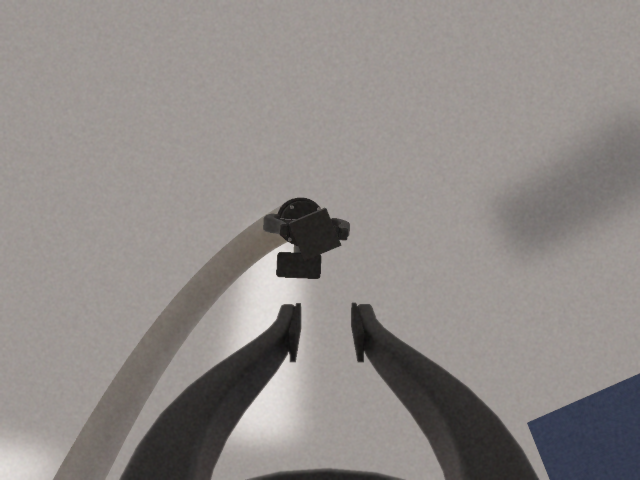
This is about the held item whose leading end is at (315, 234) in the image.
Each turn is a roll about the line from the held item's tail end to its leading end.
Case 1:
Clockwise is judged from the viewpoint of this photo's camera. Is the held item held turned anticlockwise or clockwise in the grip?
Anticlockwise
